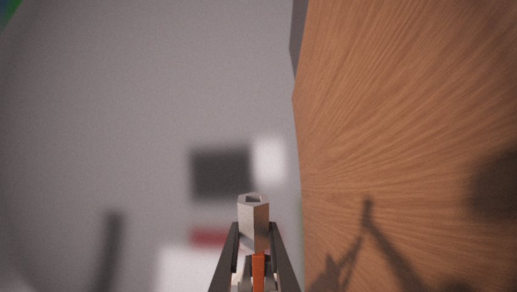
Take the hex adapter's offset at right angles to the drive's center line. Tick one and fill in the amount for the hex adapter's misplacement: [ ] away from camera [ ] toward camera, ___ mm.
Toward camera, 1.8 mm

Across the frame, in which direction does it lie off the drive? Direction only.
left

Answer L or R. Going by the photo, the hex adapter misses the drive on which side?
L

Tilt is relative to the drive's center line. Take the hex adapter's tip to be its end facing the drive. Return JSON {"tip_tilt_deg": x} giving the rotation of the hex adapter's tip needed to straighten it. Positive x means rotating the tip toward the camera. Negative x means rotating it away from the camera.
{"tip_tilt_deg": -3.3}
